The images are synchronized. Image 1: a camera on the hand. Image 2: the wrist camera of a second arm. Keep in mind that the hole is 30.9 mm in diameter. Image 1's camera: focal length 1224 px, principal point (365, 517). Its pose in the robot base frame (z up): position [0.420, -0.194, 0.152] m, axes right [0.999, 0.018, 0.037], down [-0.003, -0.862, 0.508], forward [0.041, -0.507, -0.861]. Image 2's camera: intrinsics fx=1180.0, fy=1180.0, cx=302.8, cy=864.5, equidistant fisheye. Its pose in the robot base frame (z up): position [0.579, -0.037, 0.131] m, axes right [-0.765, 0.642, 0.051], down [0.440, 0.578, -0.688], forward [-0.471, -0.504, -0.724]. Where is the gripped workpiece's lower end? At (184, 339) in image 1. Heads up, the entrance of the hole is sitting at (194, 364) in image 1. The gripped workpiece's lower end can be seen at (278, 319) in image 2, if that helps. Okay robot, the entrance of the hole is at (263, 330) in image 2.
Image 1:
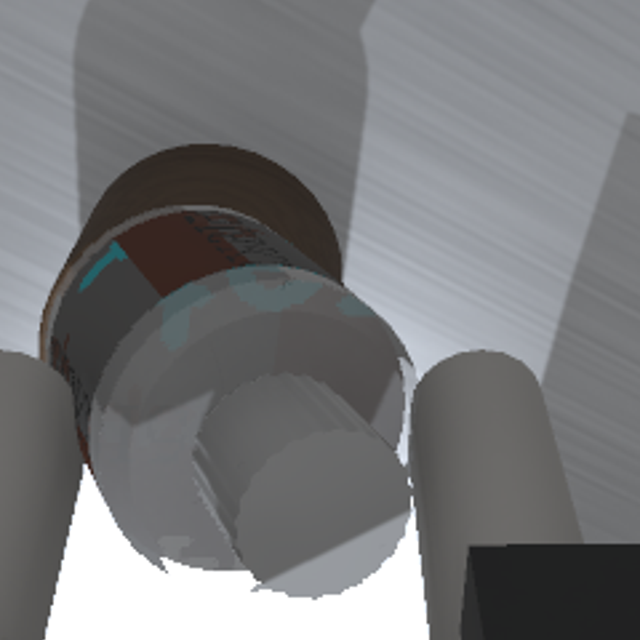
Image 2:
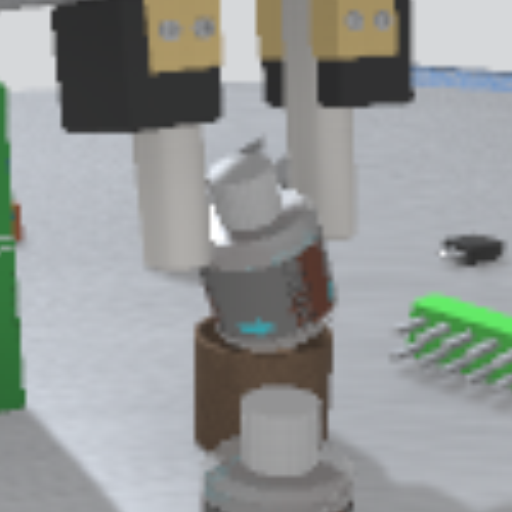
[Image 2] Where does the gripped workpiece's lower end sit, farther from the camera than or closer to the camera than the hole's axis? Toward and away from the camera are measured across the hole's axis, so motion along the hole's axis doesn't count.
Closer
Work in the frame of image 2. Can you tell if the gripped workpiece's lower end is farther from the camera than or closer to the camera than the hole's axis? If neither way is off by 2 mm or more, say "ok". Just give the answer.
Closer
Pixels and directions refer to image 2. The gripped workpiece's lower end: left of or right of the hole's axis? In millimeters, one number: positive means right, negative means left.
3.3
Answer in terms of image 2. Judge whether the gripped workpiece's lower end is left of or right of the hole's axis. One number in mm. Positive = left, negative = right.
-3.3
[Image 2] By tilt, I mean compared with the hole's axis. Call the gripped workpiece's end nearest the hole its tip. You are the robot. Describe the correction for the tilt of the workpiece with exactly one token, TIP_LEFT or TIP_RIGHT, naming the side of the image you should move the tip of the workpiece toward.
TIP_LEFT
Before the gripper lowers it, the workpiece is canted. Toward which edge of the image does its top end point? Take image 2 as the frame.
Left
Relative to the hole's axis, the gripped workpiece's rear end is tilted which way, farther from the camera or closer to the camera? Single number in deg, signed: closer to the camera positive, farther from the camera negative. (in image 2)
15
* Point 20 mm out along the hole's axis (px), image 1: (176, 449)
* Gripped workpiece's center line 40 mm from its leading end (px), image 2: (240, 175)
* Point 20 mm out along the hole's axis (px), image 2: (267, 252)
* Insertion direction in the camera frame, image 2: [-0.05, 0.69, 0.72]
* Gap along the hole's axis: 4.4 mm
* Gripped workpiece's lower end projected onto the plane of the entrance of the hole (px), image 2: (277, 335)
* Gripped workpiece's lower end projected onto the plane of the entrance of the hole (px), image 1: (188, 324)
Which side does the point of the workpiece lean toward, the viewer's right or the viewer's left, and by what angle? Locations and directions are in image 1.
The viewer's left, 19°
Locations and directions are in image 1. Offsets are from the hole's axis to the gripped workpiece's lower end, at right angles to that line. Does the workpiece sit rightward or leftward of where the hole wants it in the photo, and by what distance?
Leftward, 1.6 mm
